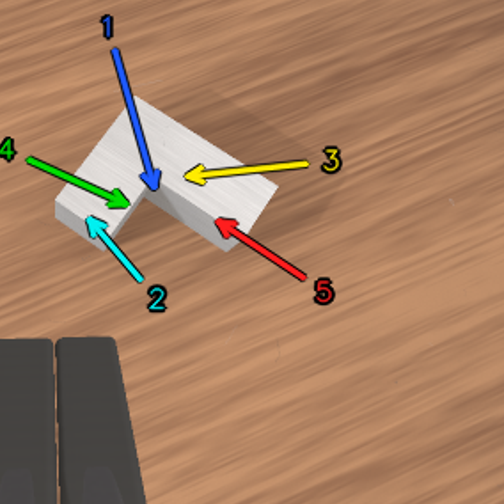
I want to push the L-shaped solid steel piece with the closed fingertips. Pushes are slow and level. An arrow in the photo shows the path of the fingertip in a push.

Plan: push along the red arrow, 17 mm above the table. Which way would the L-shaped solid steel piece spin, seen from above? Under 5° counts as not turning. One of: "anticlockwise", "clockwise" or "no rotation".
no rotation
